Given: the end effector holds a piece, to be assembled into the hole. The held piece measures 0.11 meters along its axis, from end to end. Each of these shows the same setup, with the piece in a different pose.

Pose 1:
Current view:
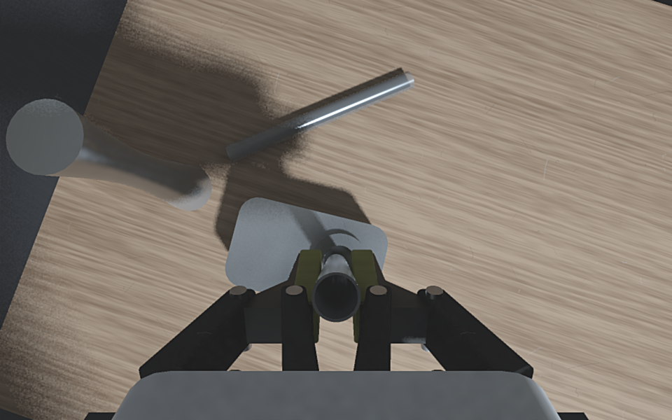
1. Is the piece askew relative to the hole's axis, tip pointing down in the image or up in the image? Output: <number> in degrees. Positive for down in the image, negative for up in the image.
0
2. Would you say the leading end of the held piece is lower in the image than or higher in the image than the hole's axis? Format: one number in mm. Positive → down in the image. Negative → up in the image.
1.1
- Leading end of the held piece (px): (336, 264)
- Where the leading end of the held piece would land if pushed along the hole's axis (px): (336, 264)
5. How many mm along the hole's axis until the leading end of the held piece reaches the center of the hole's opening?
Unclear when looking along the axis: probably 0 to 17 mm. A side view would settle it.

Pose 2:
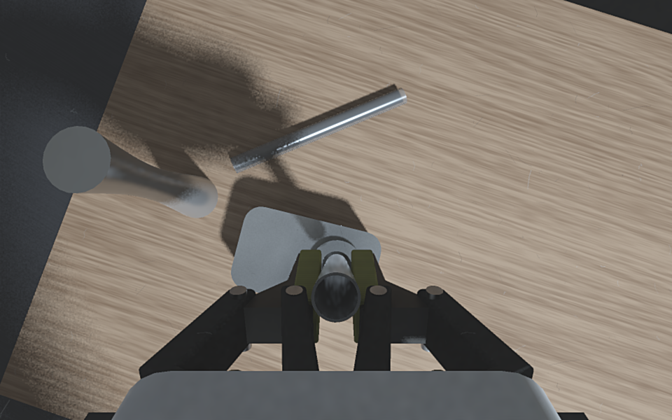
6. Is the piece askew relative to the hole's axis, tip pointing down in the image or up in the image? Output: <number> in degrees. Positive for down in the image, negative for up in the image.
0
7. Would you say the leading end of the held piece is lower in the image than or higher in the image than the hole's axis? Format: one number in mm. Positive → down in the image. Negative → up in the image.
-2.0
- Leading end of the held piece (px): (336, 264)
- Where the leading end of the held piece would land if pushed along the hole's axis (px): (336, 262)
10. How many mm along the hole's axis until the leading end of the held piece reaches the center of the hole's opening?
Unclear when looking along the axis: probably 13 to 35 mm. A side view would settle it.

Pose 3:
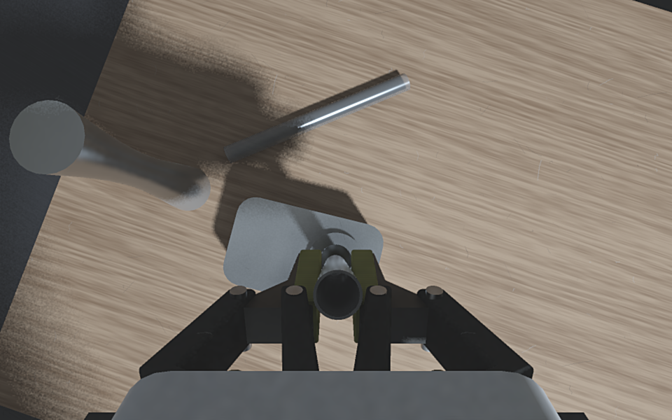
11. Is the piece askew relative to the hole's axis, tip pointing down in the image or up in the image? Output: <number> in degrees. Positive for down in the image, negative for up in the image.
0
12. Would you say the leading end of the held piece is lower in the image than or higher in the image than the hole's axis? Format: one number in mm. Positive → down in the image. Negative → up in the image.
2.0
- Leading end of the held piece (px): (335, 265)
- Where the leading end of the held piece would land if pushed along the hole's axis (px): (335, 265)
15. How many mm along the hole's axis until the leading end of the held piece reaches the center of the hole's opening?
Unclear when looking along the axis: probably 0 to 20 mm. A side view would settle it.

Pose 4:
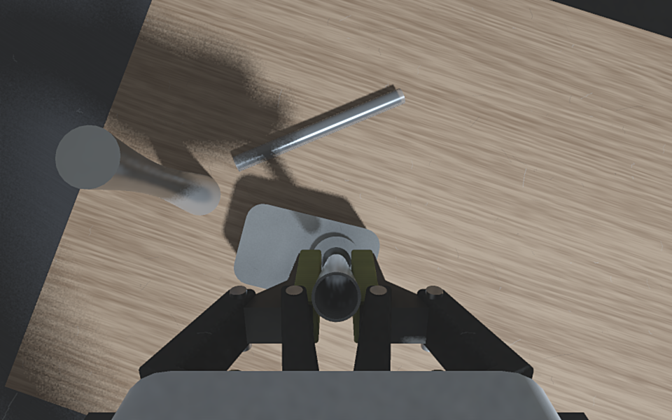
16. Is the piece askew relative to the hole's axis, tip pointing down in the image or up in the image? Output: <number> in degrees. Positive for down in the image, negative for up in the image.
0
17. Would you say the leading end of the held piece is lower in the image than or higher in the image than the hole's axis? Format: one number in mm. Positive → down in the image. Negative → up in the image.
0.0
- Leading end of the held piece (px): (336, 264)
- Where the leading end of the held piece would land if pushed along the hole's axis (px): (336, 262)
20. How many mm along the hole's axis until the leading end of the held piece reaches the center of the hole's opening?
Unclear when looking along the axis: probably 19 to 42 mm. A side view would settle it.

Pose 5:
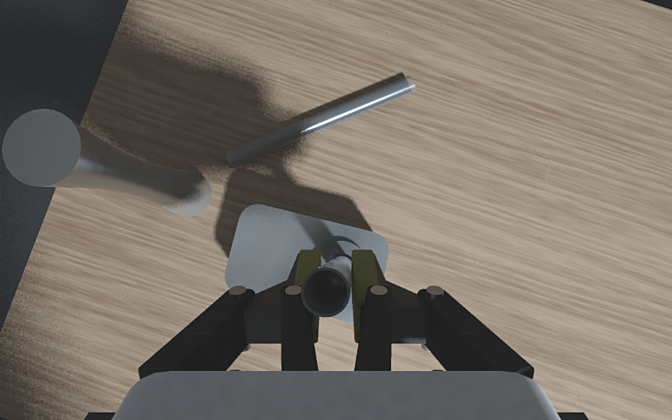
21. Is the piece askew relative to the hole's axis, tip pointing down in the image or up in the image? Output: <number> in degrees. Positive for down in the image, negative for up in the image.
1
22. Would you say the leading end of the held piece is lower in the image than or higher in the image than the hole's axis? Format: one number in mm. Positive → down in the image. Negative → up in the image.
-1.4
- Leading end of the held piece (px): (341, 266)
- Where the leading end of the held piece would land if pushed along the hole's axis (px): (341, 266)
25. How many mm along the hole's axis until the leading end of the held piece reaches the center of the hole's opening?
Unclear when looking along the axis: probably 0 to 15 mm. A side view would settle it.

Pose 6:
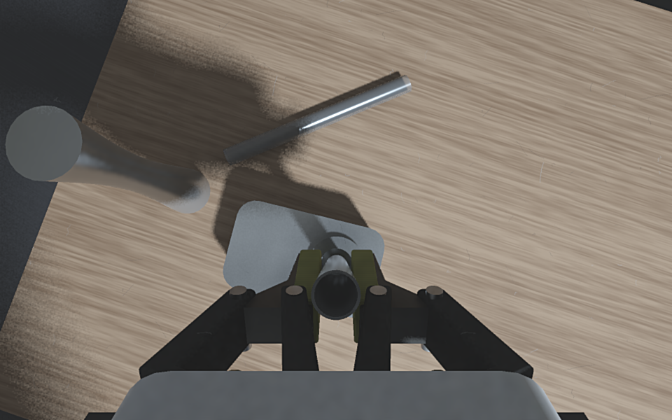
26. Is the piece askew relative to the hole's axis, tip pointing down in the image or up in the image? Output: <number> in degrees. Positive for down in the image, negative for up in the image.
0
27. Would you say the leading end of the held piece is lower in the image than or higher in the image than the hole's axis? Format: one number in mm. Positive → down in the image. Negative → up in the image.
0.1
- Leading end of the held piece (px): (336, 265)
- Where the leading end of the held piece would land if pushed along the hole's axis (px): (336, 265)
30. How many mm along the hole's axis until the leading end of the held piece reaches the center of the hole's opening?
Unclear when looking along the axis: probably 0 to 19 mm. A side view would settle it.

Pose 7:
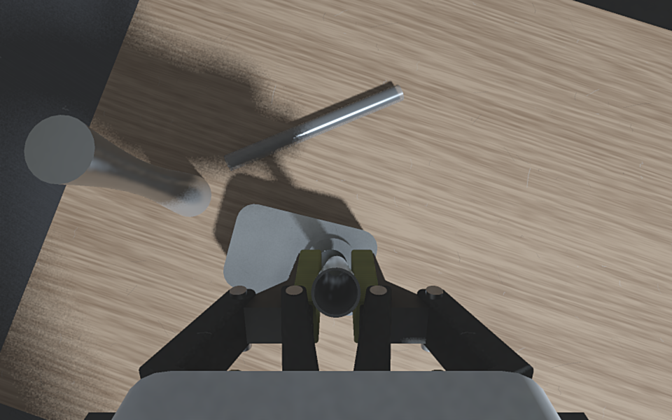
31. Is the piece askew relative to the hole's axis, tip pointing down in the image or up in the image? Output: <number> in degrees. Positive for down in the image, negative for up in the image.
0
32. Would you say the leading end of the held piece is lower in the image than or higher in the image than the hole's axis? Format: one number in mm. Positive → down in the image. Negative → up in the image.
0.1
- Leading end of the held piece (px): (336, 266)
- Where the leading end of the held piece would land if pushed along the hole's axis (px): (336, 265)
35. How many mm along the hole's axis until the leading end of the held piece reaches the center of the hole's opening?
Unclear when looking along the axis: probably 8 to 30 mm. A side view would settle it.
